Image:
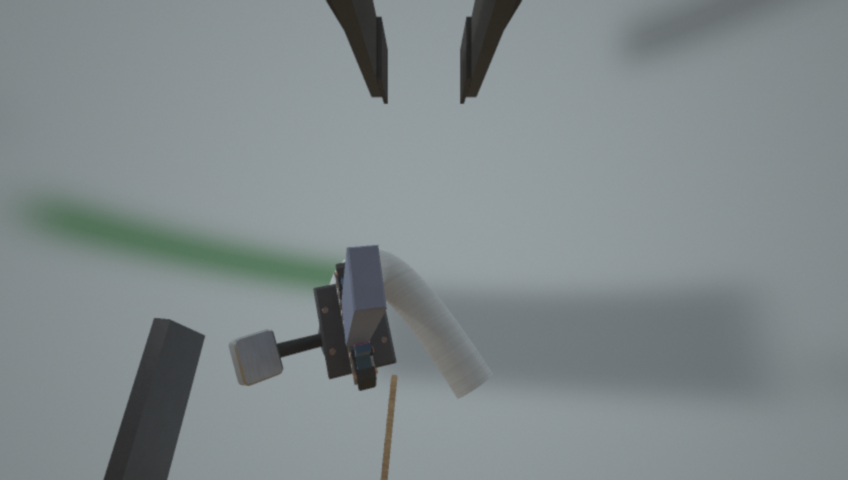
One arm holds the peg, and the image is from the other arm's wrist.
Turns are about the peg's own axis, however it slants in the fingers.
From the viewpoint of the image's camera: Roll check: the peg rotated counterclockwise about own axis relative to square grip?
no
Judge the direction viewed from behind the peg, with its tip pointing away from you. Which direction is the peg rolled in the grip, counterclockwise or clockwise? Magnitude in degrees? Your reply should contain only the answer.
counterclockwise, 5°
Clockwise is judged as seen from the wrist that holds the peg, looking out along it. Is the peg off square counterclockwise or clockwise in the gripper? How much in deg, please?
counterclockwise, 5°
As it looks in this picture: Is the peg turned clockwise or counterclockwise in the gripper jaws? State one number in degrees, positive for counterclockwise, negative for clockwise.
-5
